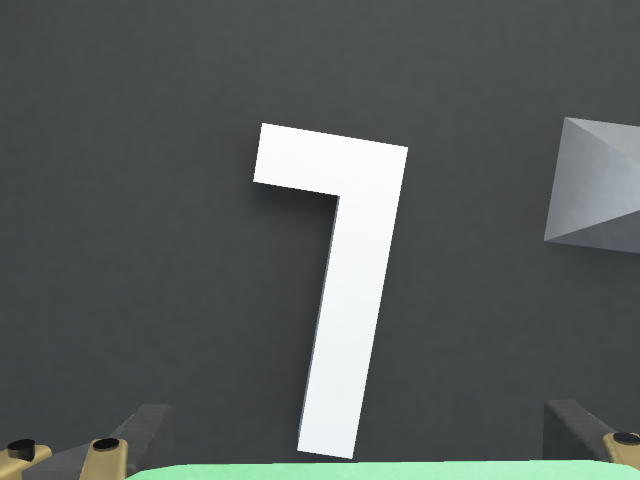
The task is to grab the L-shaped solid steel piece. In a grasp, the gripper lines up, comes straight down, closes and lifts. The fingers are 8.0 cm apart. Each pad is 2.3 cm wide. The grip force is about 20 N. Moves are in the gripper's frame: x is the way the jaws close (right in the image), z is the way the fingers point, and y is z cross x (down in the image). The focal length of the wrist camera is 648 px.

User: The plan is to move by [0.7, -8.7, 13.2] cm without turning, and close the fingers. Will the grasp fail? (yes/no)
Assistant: yes

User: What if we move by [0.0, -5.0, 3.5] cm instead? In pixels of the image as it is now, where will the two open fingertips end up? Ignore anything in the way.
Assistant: [197, 216] and [503, 213]

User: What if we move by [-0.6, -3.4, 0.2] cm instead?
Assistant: [140, 306] and [513, 302]

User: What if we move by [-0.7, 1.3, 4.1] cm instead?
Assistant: [180, 440] and [463, 437]

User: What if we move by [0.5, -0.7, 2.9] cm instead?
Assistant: [217, 385] and [524, 381]
